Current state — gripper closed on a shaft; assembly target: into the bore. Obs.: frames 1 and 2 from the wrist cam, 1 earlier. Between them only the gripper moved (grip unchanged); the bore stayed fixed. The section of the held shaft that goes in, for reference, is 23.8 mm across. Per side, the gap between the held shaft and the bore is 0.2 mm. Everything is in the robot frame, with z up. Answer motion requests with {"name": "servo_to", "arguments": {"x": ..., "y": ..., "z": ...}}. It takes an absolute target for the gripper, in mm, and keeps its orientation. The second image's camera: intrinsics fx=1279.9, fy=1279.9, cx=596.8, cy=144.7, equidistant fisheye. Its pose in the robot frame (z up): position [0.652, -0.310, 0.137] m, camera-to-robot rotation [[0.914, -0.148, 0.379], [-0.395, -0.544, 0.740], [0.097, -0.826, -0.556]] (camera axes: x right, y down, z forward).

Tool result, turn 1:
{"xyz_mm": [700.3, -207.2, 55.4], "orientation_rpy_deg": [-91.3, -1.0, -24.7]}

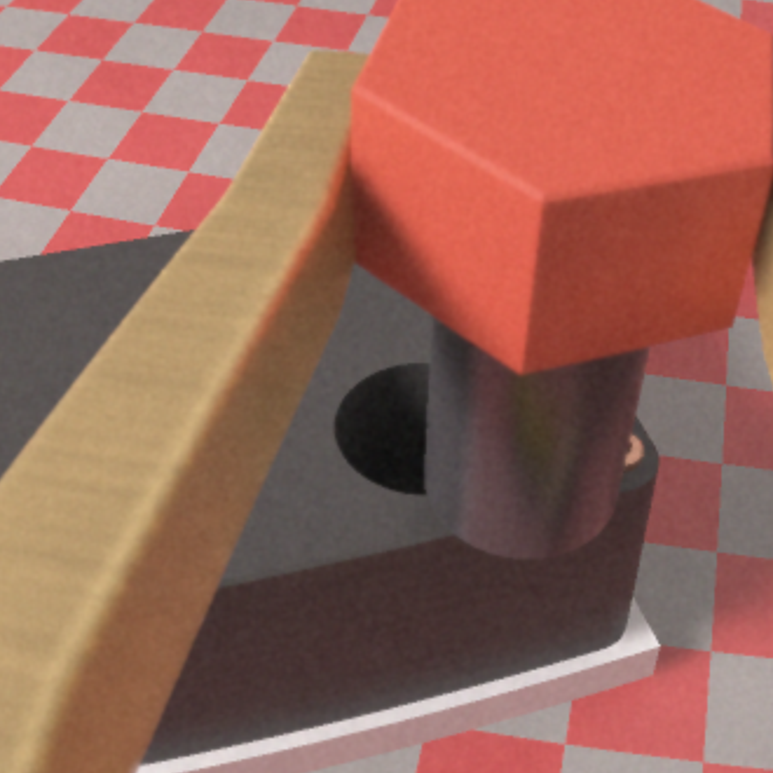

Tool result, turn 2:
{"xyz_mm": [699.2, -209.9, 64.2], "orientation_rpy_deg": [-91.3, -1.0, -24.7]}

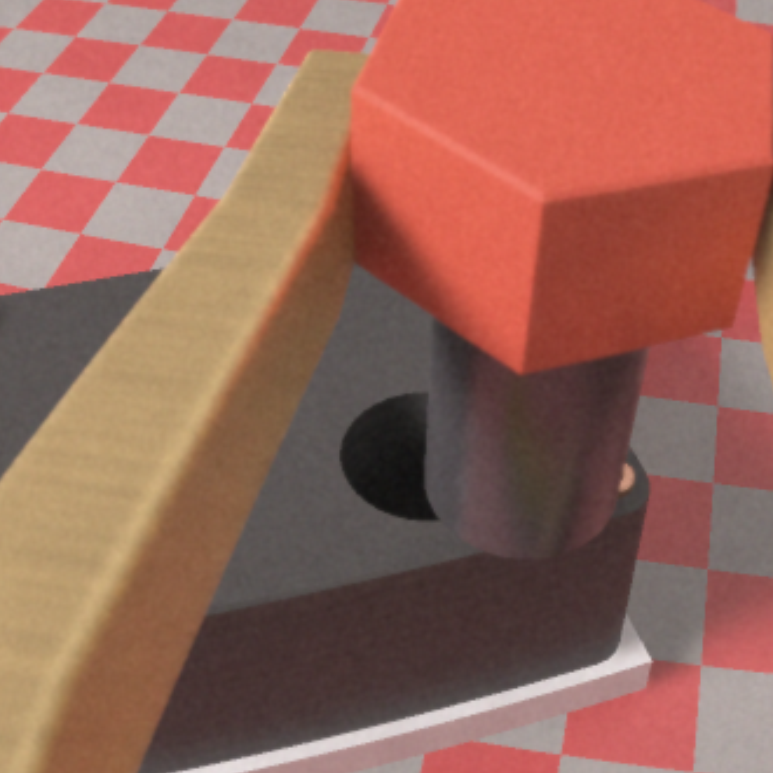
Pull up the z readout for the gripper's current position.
64.2 mm
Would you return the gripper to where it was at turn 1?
{"name": "servo_to", "arguments": {"x": 700.3, "y": -207.2, "z": 55.4}}
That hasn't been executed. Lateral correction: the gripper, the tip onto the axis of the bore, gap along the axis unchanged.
{"name": "servo_to", "arguments": {"x": 693.2, "y": -191.3, "z": 64.2}}
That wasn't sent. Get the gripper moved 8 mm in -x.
{"name": "servo_to", "arguments": {"x": 691.2, "y": -209.9, "z": 64.2}}
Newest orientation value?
[-91.3, -1.0, -24.7]
